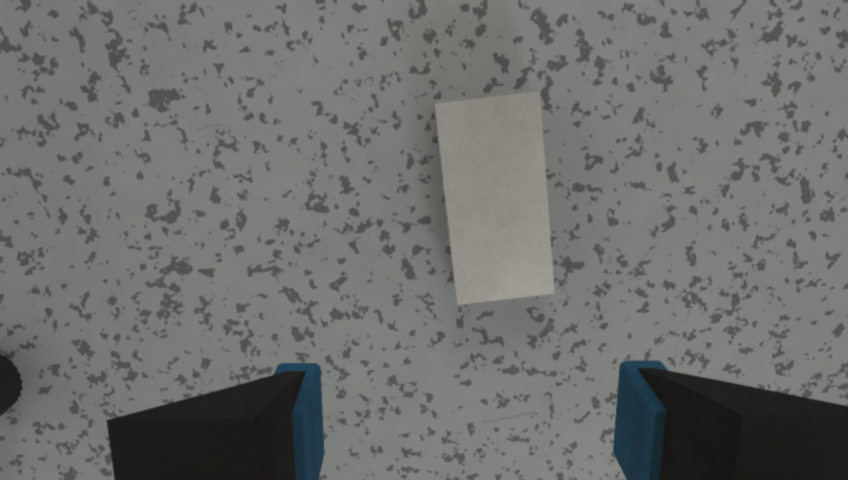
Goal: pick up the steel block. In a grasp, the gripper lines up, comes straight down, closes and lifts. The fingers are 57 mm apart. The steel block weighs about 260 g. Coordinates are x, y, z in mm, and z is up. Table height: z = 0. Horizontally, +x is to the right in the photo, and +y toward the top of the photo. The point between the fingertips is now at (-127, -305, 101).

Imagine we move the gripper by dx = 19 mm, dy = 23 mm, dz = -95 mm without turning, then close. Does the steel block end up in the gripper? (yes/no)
yes

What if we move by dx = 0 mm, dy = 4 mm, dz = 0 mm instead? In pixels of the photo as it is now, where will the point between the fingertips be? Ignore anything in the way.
(469, 389)

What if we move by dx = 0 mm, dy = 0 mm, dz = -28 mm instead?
(460, 349)

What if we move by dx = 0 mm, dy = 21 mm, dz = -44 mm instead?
(457, 245)

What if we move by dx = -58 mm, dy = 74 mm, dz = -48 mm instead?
(209, 22)

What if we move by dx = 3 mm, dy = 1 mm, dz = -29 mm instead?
(474, 344)

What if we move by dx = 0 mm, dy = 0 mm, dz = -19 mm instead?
(463, 367)
